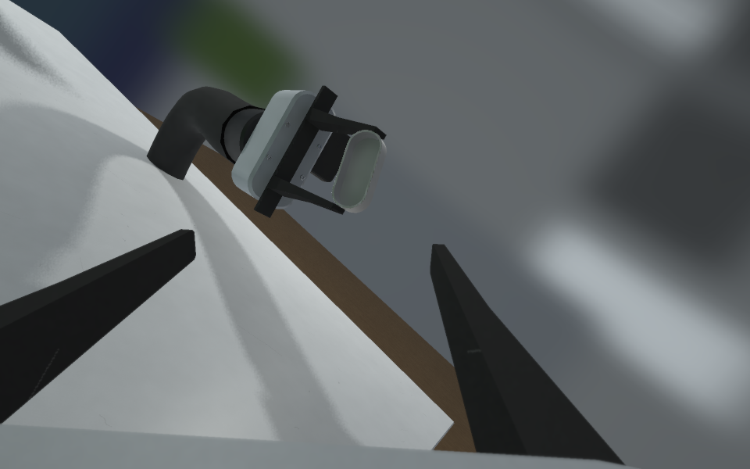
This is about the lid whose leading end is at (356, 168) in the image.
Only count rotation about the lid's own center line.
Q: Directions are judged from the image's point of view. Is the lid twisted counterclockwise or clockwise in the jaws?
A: counterclockwise
